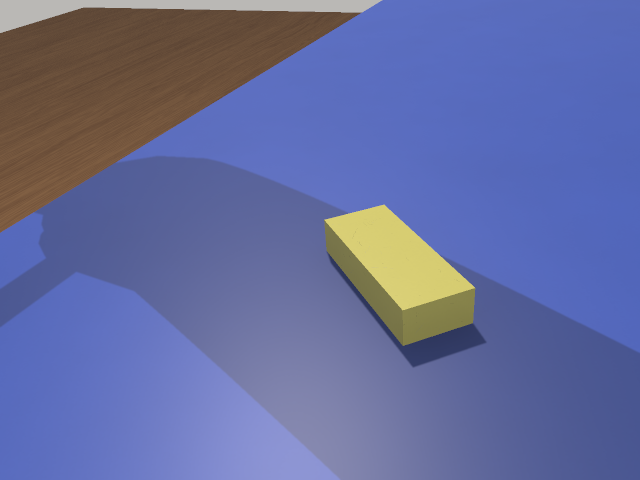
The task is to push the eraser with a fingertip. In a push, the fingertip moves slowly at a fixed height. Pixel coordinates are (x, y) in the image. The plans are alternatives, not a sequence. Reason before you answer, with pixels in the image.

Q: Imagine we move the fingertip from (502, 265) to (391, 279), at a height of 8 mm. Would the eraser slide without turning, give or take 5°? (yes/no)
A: Center of mass: (392, 267)
Looking along the push, its line passes 9 mm left of the center of mass.
Pushing on the left turns it clockwise.
Answer: no

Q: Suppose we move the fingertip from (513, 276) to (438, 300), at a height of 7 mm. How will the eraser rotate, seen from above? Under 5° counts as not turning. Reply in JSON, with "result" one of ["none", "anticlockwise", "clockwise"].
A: Center of mass: (392, 267)
Looking along the push, its line passes 23 mm left of the center of mass.
Pushing on the left turns it clockwise.
Answer: {"result": "clockwise"}

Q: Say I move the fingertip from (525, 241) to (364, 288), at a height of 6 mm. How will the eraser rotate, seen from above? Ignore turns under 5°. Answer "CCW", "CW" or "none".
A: Center of mass: (392, 267)
Looking along the push, its line passes 6 mm left of the center of mass.
Pushing on the left turns it clockwise.
Answer: CW
